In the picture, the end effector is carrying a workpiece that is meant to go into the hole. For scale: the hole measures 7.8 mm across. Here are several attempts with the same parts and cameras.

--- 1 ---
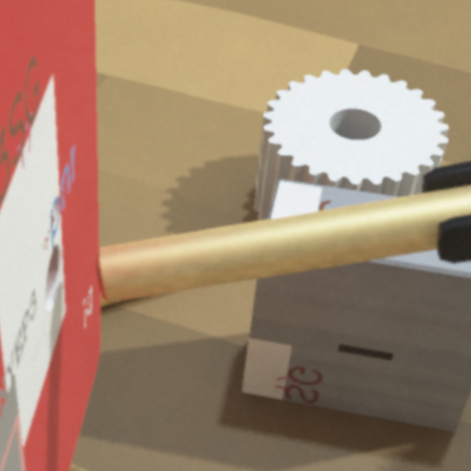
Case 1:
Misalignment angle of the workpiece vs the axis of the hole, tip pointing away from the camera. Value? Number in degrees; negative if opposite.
-2.6
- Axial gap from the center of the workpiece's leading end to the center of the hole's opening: 5.1 mm

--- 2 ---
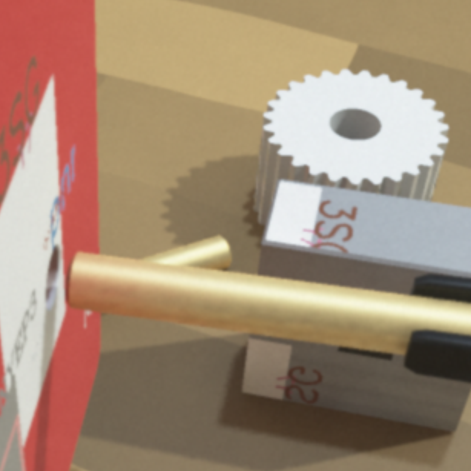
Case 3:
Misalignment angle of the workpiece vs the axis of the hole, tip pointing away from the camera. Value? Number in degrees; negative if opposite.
0.0
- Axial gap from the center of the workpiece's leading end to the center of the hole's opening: 2.1 mm

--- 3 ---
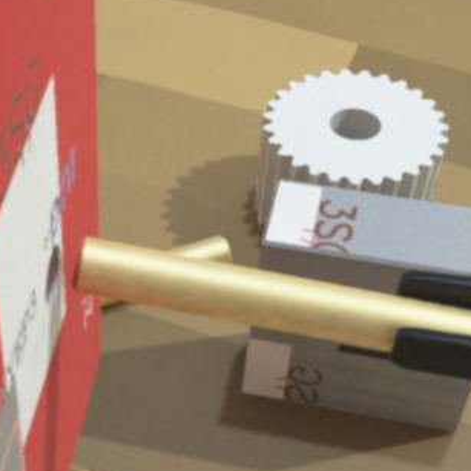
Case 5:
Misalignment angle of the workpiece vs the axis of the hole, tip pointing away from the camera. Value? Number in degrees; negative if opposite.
-10.8
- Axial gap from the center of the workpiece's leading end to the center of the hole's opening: 2.2 mm

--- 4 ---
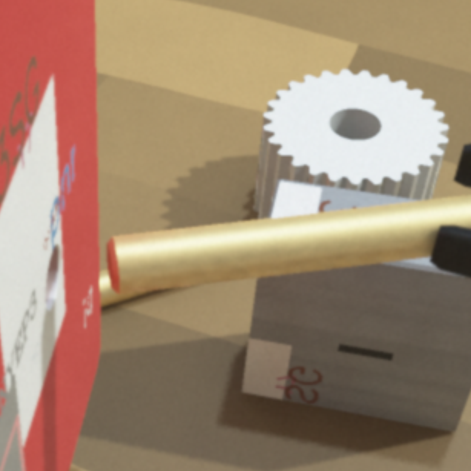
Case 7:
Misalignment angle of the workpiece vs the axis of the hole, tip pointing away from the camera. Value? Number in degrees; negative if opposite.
-14.2
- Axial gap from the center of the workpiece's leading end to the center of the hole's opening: 7.1 mm

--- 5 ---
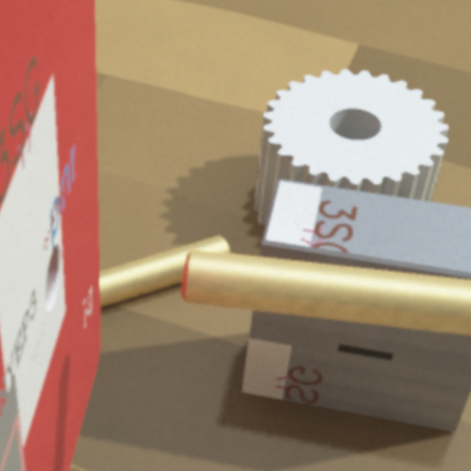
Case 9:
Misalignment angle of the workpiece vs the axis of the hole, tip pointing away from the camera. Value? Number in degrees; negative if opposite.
-1.1
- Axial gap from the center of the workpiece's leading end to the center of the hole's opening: 15.0 mm

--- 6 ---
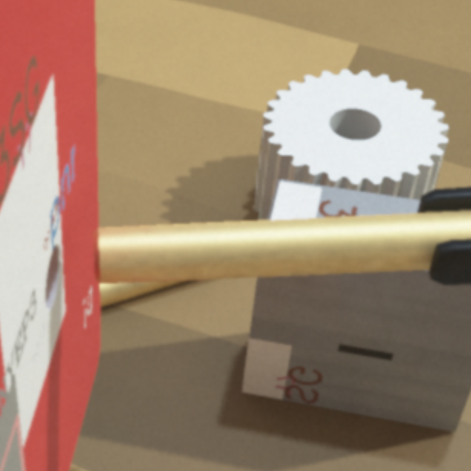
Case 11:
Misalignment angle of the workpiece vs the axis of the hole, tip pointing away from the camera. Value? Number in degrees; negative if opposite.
-9.0
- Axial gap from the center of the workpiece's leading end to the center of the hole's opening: 4.4 mm
